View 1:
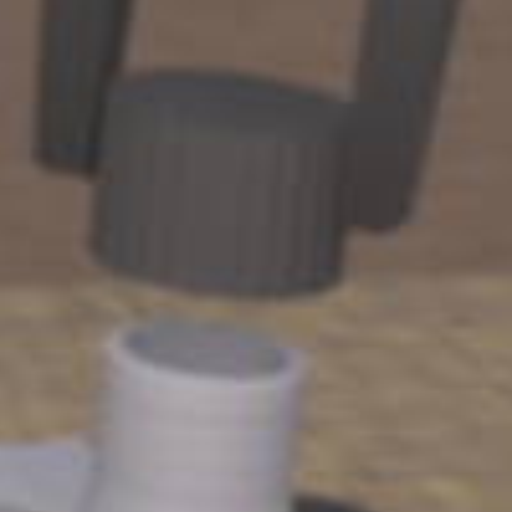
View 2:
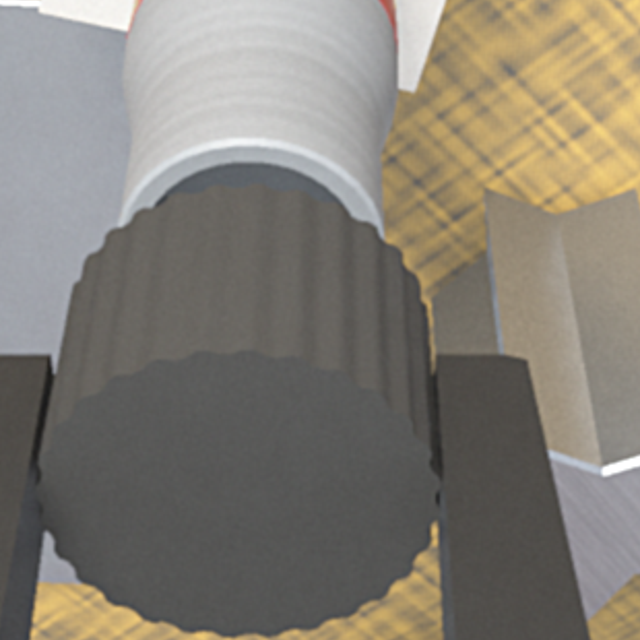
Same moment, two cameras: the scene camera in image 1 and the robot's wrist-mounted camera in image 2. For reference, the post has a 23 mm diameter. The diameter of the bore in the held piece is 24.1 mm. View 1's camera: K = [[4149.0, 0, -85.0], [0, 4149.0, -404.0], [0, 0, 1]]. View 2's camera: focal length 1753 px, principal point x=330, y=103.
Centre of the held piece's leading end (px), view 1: x=214, y=262
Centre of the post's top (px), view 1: x=206, y=350
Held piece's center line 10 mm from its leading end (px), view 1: x=224, y=176
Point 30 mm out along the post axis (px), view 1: x=236, y=94
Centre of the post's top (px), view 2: x=250, y=251
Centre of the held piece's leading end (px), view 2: x=248, y=329
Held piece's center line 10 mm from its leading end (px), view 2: x=243, y=416
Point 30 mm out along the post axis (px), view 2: x=234, y=512
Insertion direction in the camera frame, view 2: [0.00, -0.55, 0.84]
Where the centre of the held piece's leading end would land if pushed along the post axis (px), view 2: x=253, y=249
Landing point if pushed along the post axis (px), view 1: x=204, y=350
